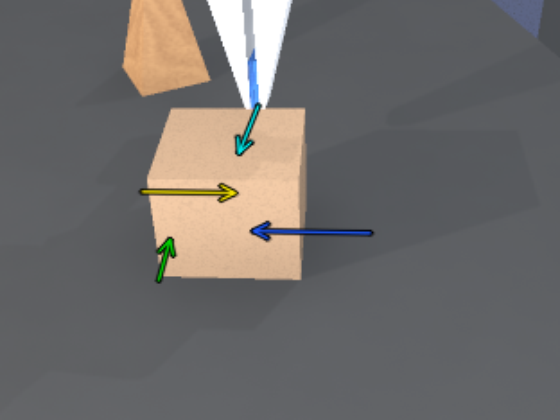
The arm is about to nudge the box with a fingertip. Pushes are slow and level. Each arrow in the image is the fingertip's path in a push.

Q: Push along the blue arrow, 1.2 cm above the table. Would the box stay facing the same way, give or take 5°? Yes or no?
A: No
